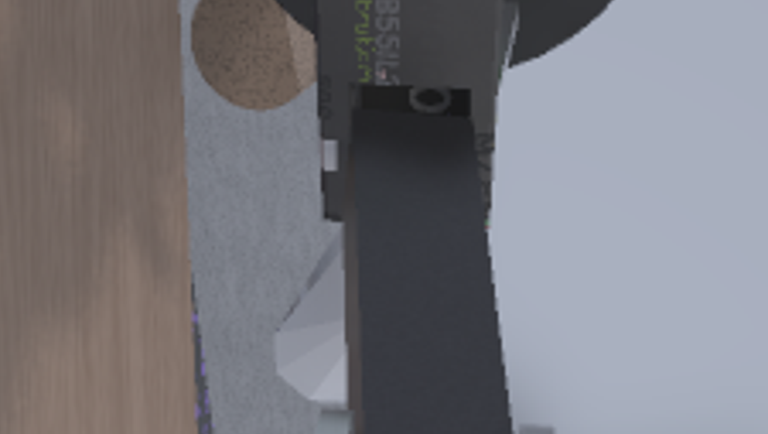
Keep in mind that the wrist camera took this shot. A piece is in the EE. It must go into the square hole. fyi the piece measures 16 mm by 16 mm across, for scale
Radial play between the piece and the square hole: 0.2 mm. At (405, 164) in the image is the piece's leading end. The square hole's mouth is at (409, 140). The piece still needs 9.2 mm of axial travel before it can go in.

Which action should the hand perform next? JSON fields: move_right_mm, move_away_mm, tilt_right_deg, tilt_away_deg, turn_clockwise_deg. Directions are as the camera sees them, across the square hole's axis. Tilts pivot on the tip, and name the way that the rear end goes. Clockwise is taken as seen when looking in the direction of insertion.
{"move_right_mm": 0.1, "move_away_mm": 2.1, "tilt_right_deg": -6, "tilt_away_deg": 0, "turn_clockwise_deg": -6}
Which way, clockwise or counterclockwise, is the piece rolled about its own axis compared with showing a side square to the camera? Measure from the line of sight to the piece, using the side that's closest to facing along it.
Clockwise
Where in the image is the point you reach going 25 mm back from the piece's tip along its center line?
(414, 279)
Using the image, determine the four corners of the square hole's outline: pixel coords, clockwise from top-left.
(349, 84), (469, 89), (465, 192), (352, 187)
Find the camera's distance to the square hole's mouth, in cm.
21.5 cm
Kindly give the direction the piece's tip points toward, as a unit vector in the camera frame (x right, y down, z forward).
[-0.05, -0.77, 0.64]
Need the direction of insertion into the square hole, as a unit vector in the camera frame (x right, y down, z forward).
[0.06, -0.76, 0.64]
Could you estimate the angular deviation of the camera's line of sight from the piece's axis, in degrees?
33.7
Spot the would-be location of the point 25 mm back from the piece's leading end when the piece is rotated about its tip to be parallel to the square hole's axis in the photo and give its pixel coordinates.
(392, 278)
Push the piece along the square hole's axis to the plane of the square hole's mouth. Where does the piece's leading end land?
(410, 126)
